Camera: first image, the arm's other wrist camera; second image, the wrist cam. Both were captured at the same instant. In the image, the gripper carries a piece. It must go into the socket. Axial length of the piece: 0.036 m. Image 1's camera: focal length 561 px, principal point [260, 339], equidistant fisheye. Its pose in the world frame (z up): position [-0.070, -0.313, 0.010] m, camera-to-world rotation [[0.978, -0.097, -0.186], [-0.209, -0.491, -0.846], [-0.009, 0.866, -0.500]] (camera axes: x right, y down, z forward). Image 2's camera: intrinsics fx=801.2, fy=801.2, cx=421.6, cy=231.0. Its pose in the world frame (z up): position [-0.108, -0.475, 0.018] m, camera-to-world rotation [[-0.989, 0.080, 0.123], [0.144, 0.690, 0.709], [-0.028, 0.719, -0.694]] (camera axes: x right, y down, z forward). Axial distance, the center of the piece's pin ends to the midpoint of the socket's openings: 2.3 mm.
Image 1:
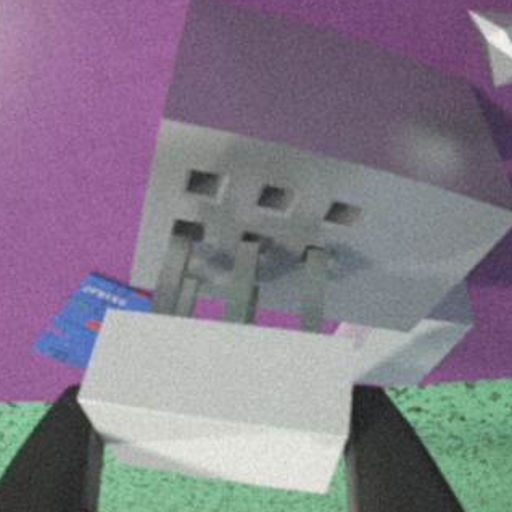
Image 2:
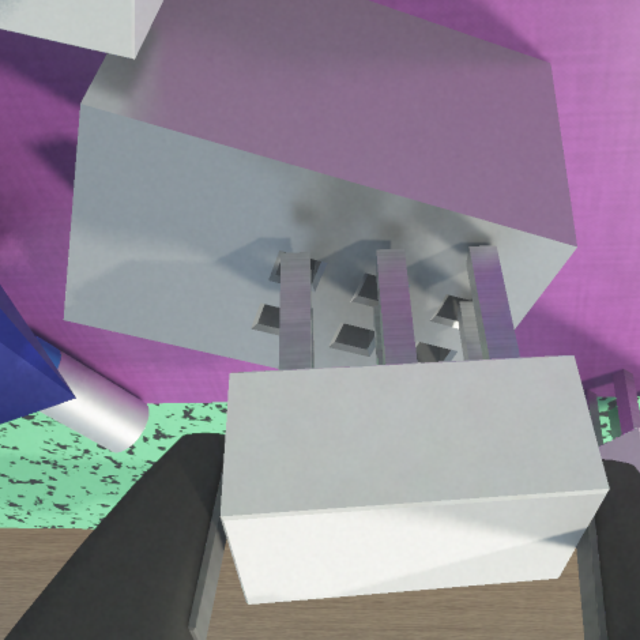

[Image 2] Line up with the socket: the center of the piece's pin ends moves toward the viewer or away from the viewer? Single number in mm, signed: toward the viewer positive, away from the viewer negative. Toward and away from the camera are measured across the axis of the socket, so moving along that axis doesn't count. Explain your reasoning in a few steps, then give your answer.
Image 2: leading end at [388, 286], socket at [367, 317]
Image 1: leading end at [249, 271], socket at [265, 225]
Let g be the gap along the axis, d the offset away from image 2's camera, and s the offset to the right in image 2
s ≈ 2.5 mm
In image 2 it looks -4.4 mm out along the axis: 0.79 g + 0.61 d - 0.01 s = -4.4
In image 1 it looks 8.4 mm out along the axis: 0.75 g - 0.66 d - 0.02 s = 8.4
Solving: g = 2.3 mm, d = -10.2 mm
Final answer: -10.2
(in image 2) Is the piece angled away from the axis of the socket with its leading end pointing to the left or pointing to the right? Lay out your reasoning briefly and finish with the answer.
Leading end at [388, 286]
30 mm back along its center line: [408, 502]
If it were straight, that would be at [372, 497]
The difference has a component of 36.4 px to the right
At about 9.11 px/mm, that's 36.4 / 9.11 = 4.0 mm
Its tail end leans asin(4.0 / 30) = 8° that way, so its leading end points to the left
Final answer: left
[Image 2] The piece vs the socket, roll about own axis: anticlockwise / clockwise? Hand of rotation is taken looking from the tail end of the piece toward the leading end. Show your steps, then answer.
Across its leading end, its midline runs from [284, 290] to [488, 282]
Matched to the socket, that would run from [287, 271] to [480, 299]
So it's rolled about 17° anticlockwise
Final answer: anticlockwise
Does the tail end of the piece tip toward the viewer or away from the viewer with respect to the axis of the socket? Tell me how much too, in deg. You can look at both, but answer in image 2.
away, 2 degrees
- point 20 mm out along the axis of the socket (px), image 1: [264, 325]
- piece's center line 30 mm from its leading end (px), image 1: [220, 420]
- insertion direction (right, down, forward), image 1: [0.01, -0.87, 0.50]
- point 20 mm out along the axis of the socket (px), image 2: [355, 441]
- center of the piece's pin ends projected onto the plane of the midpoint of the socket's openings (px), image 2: [389, 273]
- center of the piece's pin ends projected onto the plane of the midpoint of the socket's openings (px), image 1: [250, 261]
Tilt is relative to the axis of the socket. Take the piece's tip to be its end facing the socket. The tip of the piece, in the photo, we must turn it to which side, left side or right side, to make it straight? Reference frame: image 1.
left
